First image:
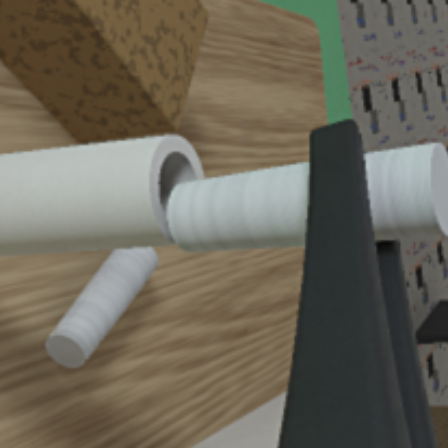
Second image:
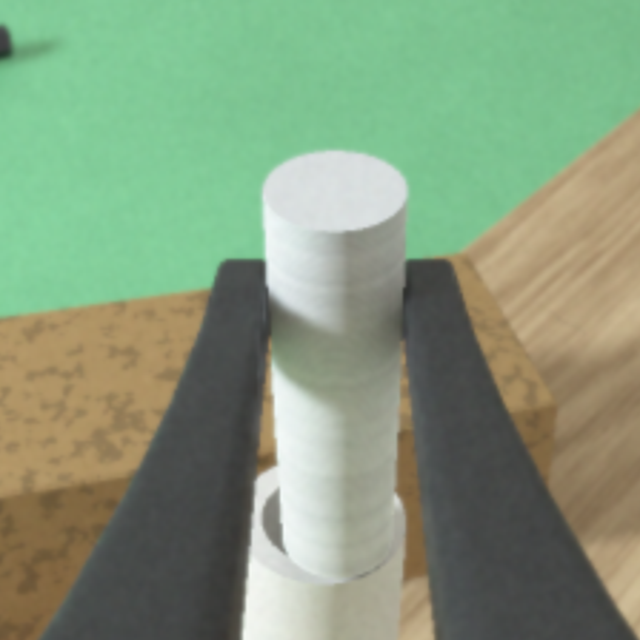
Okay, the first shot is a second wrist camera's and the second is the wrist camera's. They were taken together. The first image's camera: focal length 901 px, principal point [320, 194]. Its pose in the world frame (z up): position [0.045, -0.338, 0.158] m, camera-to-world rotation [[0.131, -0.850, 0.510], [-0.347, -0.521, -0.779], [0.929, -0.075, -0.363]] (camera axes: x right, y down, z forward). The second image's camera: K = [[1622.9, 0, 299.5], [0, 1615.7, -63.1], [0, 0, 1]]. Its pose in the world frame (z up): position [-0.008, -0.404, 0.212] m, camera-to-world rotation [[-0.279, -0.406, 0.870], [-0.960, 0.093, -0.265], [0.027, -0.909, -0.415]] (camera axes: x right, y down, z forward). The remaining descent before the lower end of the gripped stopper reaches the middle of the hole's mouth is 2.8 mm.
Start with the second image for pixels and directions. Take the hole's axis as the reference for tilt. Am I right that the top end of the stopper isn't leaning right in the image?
Yes
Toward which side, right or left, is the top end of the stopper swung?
left
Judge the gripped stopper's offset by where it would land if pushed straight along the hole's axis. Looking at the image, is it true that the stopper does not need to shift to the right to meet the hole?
Yes
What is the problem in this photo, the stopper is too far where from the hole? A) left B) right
B
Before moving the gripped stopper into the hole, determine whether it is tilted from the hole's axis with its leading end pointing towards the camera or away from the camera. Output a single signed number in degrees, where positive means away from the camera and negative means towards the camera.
0
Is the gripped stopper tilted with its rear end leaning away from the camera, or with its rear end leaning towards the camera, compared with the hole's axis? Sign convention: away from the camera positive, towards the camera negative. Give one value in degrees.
0
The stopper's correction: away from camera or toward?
Away from the camera.
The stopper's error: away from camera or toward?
Toward the camera.
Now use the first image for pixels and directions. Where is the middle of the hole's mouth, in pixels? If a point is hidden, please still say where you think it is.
[179, 189]
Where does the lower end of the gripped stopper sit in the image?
[187, 217]
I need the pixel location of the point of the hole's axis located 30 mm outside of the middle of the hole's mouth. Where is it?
[348, 174]
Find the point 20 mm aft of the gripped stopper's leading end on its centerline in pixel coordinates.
[298, 205]
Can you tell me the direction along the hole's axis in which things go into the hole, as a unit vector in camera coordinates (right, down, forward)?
[-0.93, 0.08, 0.36]
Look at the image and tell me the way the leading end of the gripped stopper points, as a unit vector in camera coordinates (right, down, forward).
[-0.92, 0.11, 0.39]
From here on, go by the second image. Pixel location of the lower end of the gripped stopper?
[337, 536]
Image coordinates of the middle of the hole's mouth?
[320, 518]
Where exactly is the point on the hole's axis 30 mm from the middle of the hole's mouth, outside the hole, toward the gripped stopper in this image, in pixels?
[330, 292]
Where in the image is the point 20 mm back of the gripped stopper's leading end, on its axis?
[336, 384]
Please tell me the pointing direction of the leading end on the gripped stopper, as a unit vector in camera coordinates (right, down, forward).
[0.01, 0.91, 0.42]
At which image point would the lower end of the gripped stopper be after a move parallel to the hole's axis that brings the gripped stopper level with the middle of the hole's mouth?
[336, 556]
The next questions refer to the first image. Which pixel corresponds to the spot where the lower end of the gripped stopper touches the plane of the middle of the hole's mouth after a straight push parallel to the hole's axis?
[172, 218]
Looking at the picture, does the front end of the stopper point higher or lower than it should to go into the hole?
lower
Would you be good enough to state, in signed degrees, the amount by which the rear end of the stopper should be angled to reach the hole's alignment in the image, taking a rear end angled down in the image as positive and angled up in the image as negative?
+2°
